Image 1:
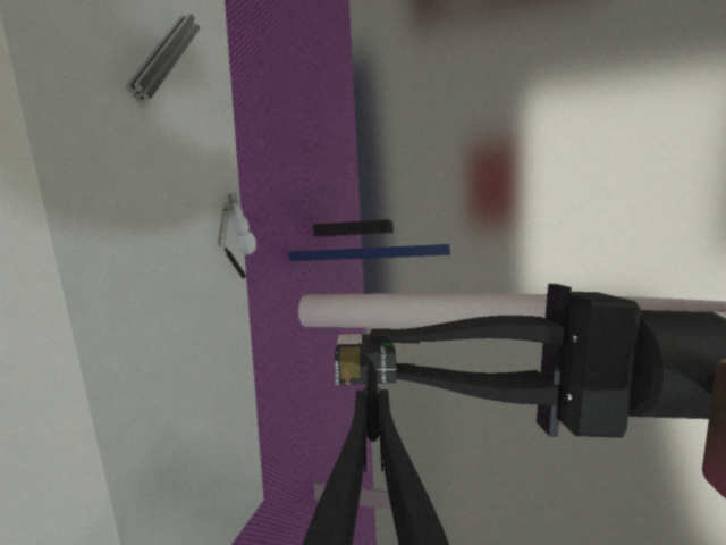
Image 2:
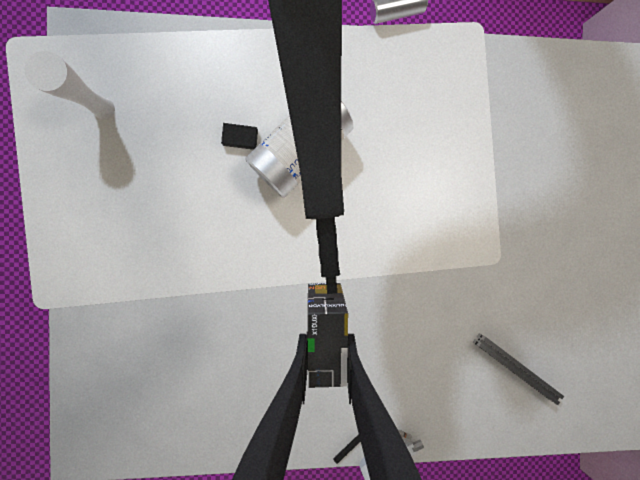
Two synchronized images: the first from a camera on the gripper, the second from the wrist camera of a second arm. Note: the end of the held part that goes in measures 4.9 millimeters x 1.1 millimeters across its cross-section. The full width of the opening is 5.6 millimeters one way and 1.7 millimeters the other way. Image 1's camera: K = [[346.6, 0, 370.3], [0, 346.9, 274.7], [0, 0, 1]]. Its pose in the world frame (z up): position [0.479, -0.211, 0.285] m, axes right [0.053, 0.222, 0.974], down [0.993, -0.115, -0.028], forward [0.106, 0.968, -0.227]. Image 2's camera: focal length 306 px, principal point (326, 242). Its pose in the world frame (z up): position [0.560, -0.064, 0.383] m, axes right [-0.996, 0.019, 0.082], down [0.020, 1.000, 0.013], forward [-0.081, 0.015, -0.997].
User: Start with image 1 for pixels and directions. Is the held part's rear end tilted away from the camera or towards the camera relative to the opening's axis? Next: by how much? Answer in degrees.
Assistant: Away, 5°
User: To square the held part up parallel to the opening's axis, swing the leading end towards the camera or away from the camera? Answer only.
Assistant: Away
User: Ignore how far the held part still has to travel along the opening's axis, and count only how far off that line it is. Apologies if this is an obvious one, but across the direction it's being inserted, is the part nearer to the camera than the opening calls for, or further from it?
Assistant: nearer
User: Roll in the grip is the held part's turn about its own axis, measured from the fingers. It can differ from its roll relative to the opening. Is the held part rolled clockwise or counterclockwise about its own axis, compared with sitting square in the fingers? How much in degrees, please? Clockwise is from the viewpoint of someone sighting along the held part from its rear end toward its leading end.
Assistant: Hard to tell from this view: somewhere between 26° clockwise and 4° counterclockwise. A closer look or another angle would help.
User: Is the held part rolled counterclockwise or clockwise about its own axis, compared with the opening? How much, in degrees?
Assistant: Can't tell exactly from this view: probably between 16° clockwise and 13° counterclockwise. I'd look again from closer, or from another side.
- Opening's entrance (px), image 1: (371, 367)
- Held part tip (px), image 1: (371, 365)
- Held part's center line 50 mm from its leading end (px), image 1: (372, 423)
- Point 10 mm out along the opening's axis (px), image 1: (372, 374)
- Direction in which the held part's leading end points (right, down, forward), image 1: [-0.01, -0.20, 0.98]
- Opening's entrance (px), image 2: (328, 299)
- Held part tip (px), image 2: (332, 293)
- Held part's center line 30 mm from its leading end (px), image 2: (326, 230)
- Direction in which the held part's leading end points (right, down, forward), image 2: [0.09, 0.97, 0.25]
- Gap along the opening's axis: 2.8 mm
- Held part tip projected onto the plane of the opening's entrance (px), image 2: (332, 298)
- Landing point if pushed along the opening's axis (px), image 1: (371, 363)
